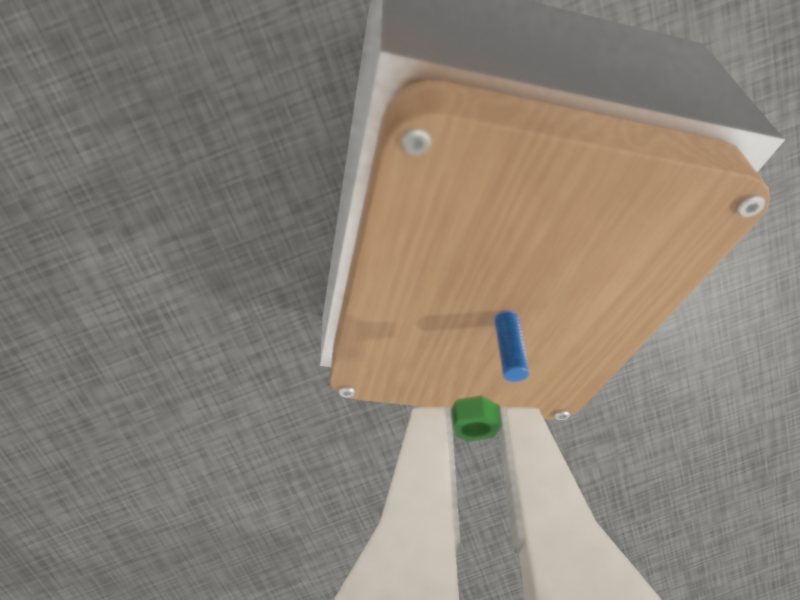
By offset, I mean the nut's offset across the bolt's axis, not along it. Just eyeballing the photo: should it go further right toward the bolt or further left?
It should go further right.
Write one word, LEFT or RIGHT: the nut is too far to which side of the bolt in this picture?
LEFT
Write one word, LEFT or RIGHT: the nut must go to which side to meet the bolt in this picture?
RIGHT
